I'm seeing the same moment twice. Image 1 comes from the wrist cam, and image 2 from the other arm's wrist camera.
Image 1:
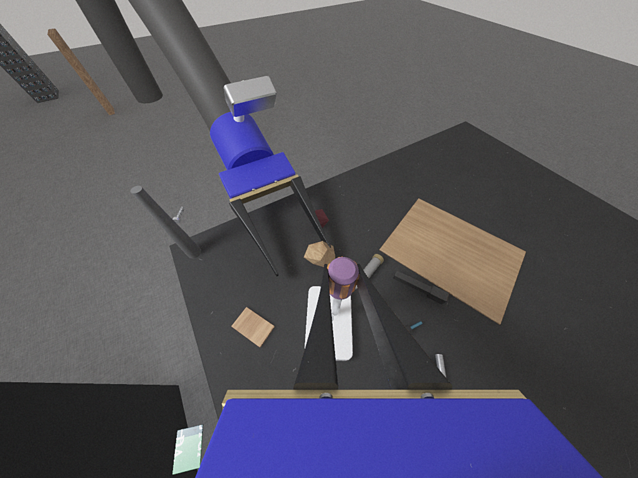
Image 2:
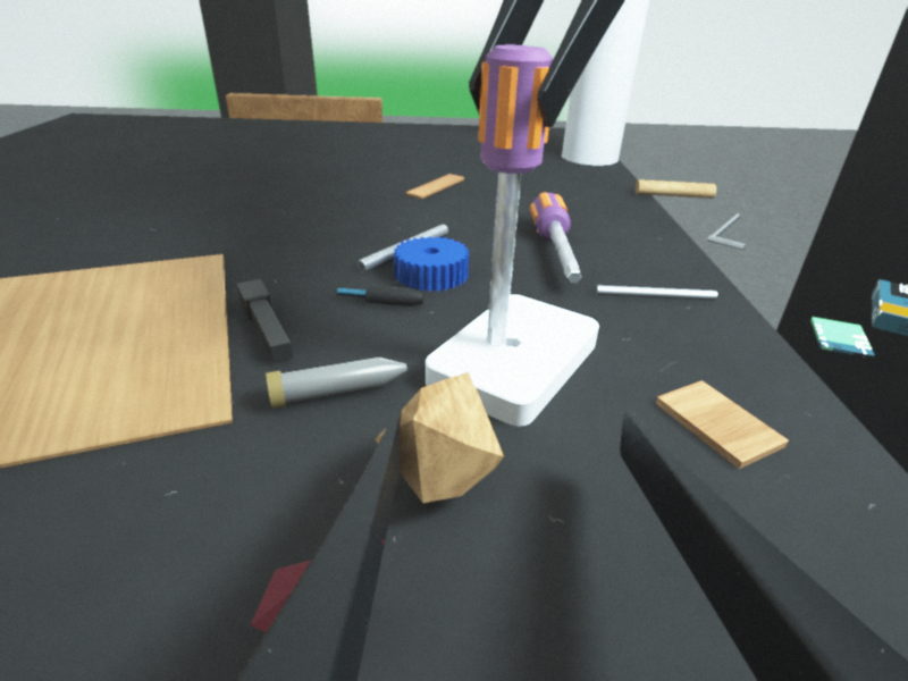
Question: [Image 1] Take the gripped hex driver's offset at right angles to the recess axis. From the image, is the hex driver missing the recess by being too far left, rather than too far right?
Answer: No

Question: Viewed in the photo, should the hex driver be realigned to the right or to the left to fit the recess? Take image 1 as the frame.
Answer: Left

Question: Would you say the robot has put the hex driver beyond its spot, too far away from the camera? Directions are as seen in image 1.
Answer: Yes

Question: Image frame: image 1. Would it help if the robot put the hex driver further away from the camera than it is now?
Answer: No

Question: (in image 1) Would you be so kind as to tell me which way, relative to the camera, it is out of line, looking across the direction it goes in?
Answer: Away from the camera
